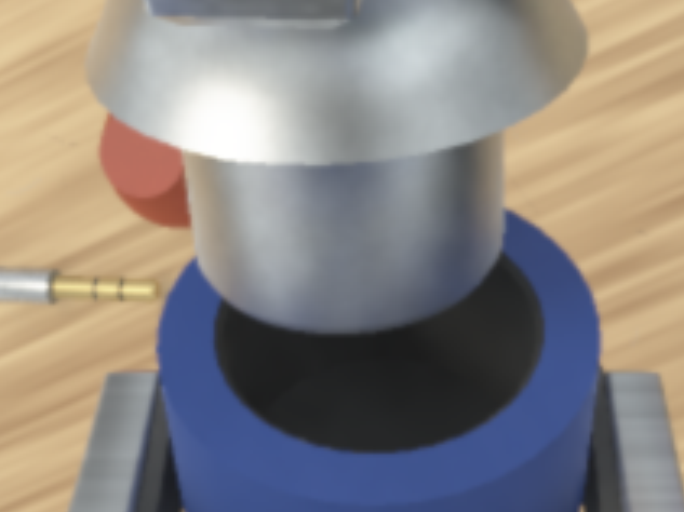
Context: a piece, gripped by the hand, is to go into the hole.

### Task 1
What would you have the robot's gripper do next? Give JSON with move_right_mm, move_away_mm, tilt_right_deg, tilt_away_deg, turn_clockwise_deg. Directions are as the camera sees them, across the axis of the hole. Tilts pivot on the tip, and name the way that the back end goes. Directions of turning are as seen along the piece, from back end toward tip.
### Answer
{"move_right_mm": 1.9, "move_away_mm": -2.8, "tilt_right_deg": 1, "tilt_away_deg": -8, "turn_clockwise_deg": 0}
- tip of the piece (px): [350, 243]
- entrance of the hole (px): [379, 321]
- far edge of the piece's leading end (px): [349, 169]
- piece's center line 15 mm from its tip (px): [339, 57]
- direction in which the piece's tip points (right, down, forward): [0.02, 0.86, 0.51]
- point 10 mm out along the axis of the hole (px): [376, 219]
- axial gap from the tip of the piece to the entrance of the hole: 5.3 mm
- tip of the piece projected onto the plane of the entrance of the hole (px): [353, 295]
